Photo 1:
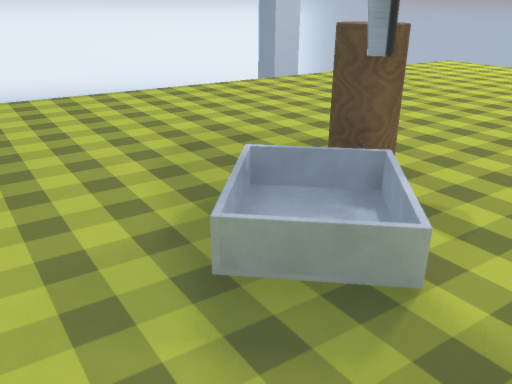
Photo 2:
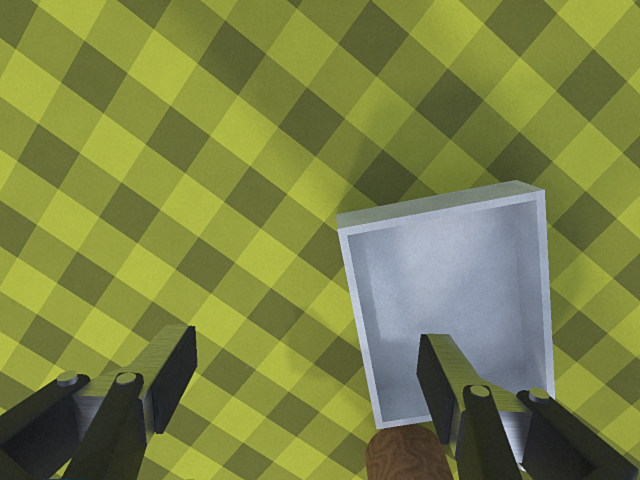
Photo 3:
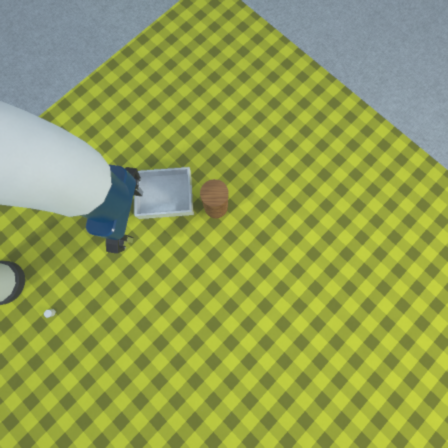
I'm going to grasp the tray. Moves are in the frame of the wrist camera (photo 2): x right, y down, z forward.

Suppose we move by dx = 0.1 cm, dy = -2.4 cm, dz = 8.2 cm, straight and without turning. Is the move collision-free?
Yes
